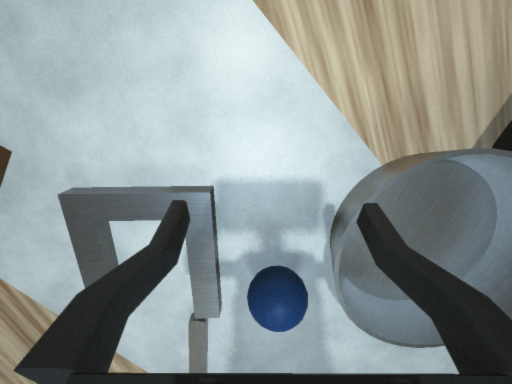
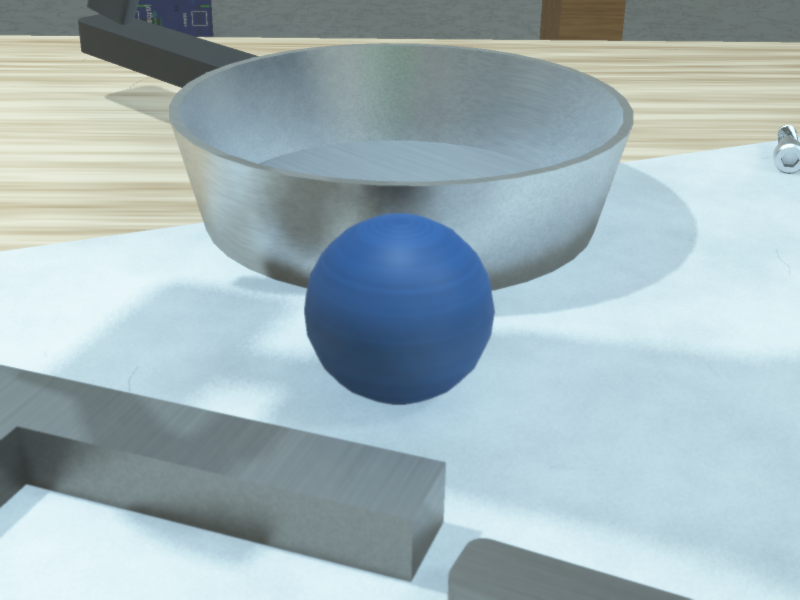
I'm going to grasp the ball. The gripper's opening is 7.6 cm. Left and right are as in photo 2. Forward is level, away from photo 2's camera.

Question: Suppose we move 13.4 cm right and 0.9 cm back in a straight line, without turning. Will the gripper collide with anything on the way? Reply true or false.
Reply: false
